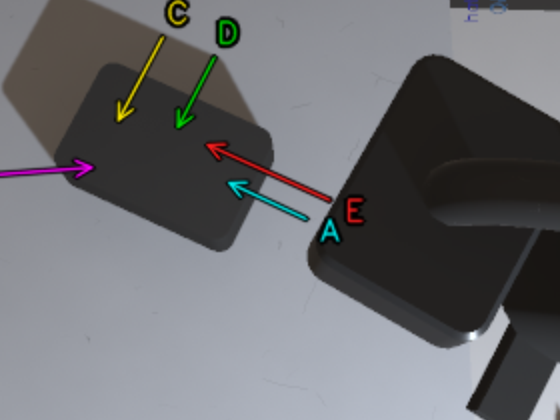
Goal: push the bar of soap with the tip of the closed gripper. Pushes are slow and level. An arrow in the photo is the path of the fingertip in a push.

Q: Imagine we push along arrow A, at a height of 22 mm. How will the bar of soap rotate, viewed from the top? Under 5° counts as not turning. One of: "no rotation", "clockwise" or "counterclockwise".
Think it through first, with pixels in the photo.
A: The push goes from [306, 218] to [229, 182].
In the photo, it goes mostly left.
The center of mass is at [166, 157]. Projected to the push's height, it's at [164, 152].
The push's line passes through the center of mass.
Pushing left, through the center of mass, slides it with almost no turn.
Answer: no rotation
